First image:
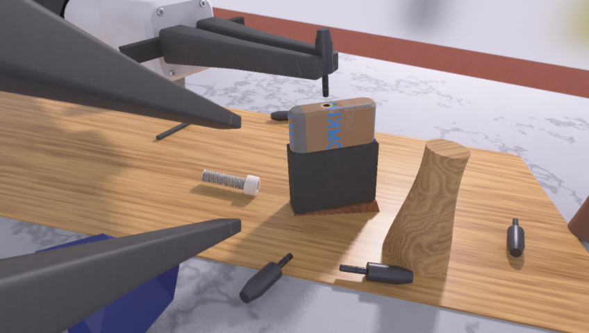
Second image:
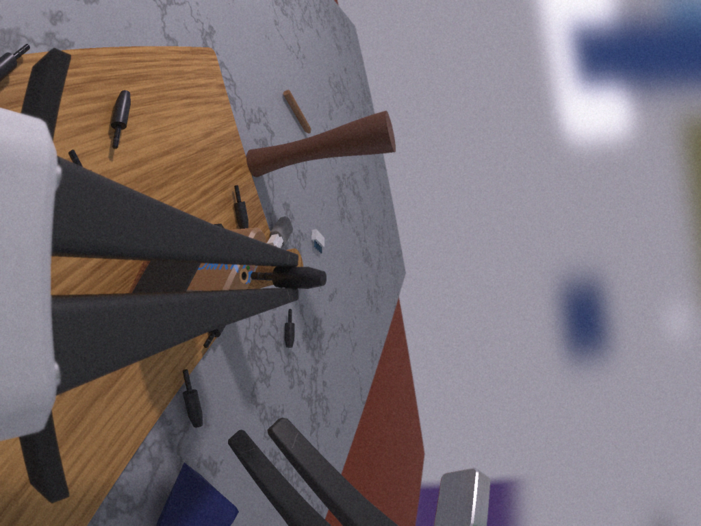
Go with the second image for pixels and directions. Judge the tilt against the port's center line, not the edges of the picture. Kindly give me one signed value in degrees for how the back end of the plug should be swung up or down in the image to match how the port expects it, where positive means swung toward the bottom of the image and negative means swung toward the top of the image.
-2°

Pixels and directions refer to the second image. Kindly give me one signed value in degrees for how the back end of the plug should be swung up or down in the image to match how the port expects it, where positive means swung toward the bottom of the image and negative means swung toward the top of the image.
-2°
